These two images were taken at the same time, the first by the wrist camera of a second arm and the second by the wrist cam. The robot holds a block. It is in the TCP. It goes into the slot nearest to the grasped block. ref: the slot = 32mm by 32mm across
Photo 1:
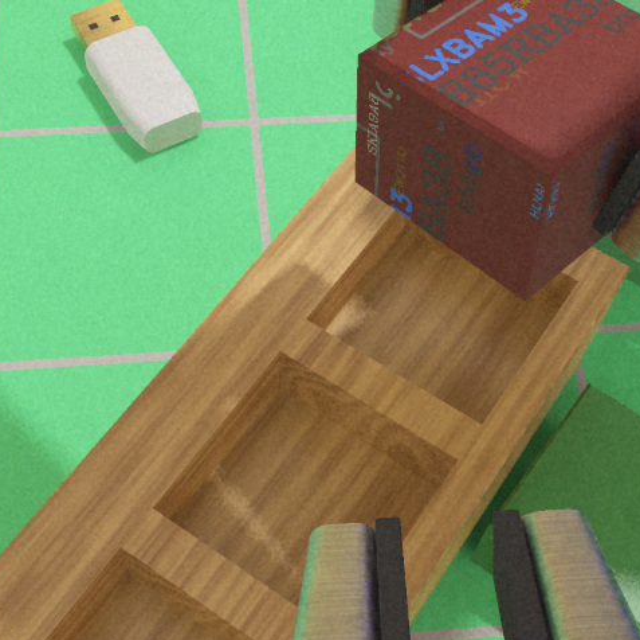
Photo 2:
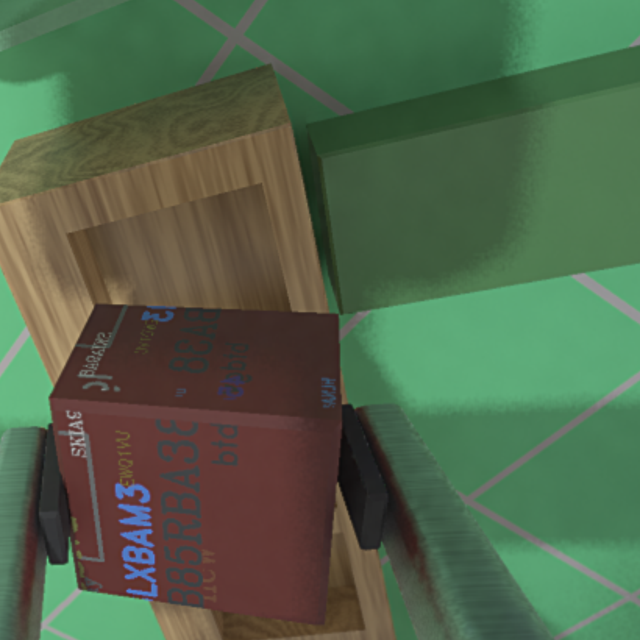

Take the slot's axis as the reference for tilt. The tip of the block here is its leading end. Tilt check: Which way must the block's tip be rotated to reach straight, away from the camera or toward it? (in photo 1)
The tip must be rotated 6° away from the camera.

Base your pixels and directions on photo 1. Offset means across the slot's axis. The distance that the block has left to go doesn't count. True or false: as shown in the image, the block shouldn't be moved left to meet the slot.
False

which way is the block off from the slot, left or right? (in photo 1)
right

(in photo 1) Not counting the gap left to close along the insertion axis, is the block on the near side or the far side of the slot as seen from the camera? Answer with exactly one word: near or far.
near

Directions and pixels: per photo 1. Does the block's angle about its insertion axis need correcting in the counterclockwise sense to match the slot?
Yes.

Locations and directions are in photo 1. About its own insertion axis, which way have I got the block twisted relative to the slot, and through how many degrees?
Clockwise, through 13 degrees.

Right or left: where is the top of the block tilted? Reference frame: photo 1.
left

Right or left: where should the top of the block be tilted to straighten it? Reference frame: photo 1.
right

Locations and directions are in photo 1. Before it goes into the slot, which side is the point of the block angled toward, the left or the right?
It's angled toward the right.
